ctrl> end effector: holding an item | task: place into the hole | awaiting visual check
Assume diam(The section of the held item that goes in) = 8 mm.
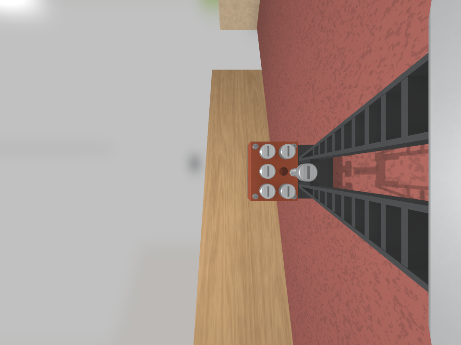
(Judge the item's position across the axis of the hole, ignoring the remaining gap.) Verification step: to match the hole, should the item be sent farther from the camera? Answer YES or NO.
NO
